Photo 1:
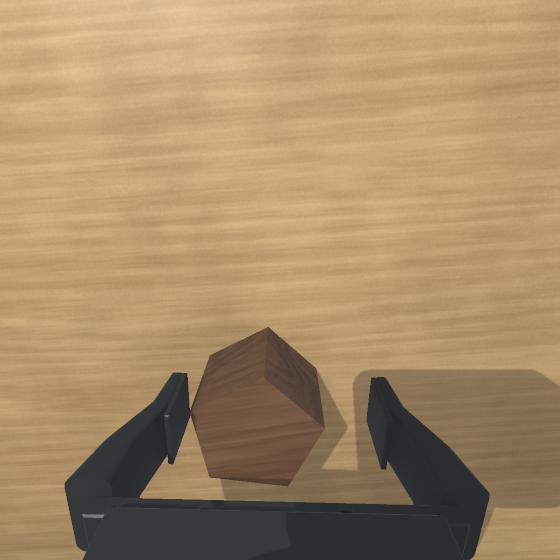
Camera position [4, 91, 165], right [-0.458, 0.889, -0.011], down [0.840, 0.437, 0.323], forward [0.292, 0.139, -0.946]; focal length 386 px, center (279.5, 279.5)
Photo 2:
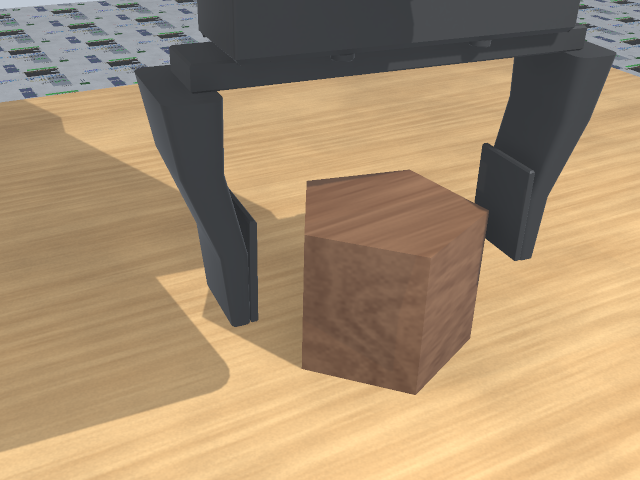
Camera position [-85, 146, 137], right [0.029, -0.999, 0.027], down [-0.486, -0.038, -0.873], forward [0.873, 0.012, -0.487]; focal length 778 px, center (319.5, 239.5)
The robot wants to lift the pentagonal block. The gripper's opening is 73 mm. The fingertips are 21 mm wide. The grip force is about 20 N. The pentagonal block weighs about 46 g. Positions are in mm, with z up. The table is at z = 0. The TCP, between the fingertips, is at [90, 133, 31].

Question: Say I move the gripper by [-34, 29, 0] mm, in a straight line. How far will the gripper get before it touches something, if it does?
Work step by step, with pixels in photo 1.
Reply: Path of the gripper's tip: [278, 396] to [383, 360]
Height above the table: 31 mm to 31 mm
After 4 mm, a finger hits the pentagonal block at [197, 394].
Answer: About 4 mm
